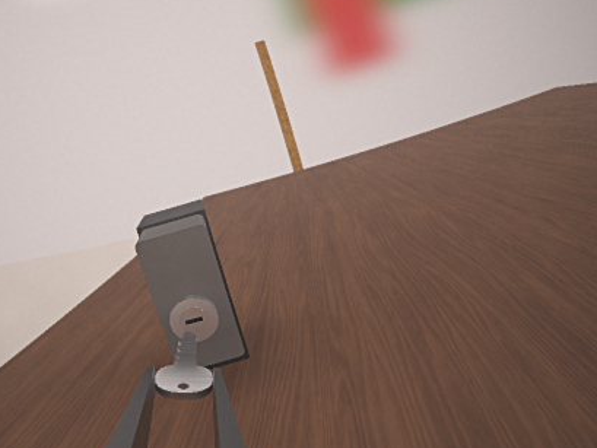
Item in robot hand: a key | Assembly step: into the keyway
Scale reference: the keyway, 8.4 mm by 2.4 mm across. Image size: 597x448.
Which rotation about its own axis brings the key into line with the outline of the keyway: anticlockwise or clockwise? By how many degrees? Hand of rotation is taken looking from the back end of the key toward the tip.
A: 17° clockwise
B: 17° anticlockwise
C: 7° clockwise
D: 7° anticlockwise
B

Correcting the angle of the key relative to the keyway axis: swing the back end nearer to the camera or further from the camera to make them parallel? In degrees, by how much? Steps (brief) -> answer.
If it were straight, the key would be seen about 25° from end-on
It's seen about 25° from end-on
Its back end leans 25 - 25 = 0°
Final answer: 0°

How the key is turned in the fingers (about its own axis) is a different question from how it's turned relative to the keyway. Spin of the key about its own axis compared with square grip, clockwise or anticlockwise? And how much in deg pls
0°

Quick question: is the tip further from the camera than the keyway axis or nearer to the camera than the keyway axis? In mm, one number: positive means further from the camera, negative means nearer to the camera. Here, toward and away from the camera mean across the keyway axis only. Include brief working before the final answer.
Tip at (187, 334), keyway at (194, 320)
Gap along the axis ≈ 22.4 mm
Pushed straight in, it lands at (186, 315)
Its miss has a component of 5.8 px nearer to the camera
Scale that way ≈ 1.87 px/mm
Offset = 5.8 / 1.87 = 3.1 mm
Final answer: -3.1
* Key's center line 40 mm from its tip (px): (184, 381)
